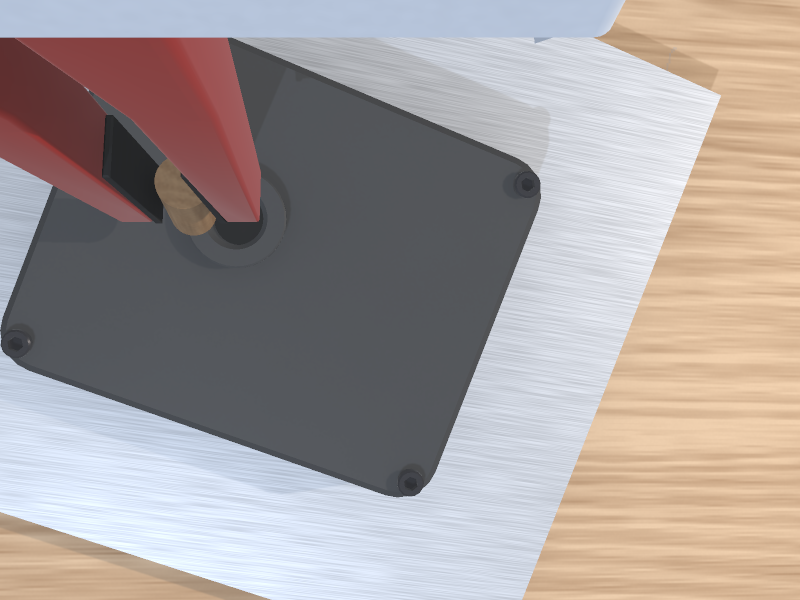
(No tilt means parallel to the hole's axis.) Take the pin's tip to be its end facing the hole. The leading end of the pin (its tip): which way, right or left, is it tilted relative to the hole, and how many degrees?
Left, 4°

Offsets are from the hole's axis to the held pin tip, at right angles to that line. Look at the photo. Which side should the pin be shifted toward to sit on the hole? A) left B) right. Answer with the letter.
B

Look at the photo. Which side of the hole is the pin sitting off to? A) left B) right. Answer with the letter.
A

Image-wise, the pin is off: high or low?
High

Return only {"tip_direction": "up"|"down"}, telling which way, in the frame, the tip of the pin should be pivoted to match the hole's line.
{"tip_direction": "up"}
